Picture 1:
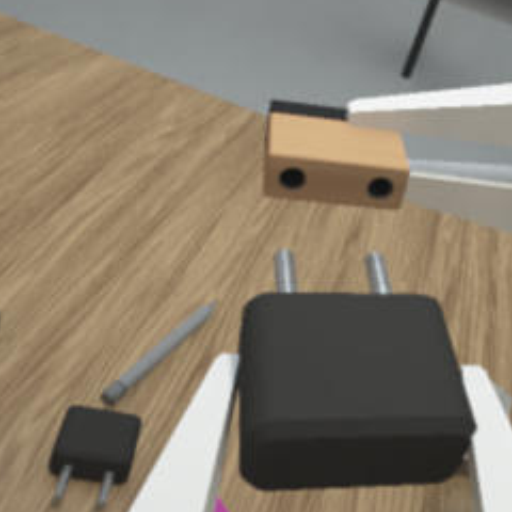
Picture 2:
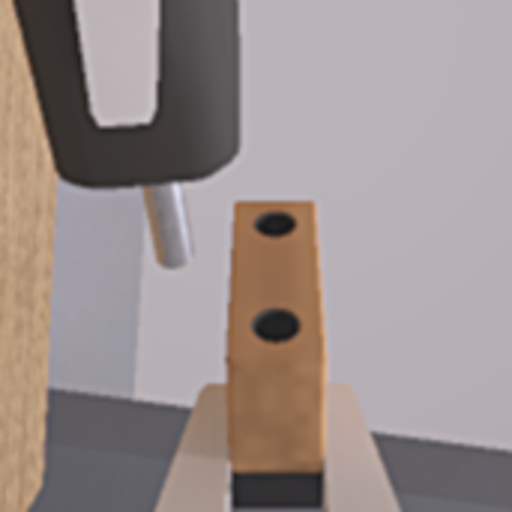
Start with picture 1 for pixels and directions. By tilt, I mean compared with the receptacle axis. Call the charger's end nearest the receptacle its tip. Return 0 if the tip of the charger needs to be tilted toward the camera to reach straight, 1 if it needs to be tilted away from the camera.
1
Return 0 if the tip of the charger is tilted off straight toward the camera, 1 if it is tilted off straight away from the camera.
0
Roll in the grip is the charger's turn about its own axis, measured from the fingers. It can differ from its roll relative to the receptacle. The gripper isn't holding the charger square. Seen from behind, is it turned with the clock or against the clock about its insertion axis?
It's turned with the clock.
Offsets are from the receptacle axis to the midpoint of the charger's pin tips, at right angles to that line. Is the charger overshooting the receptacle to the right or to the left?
left
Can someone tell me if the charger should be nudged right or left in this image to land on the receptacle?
It should be nudged right.
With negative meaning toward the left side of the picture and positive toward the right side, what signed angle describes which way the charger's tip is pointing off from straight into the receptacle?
-3°
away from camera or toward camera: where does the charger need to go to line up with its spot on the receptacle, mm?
toward camera, 11.0 mm
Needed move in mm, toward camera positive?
11.0 mm
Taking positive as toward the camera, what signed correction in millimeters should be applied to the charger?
+11.0 mm
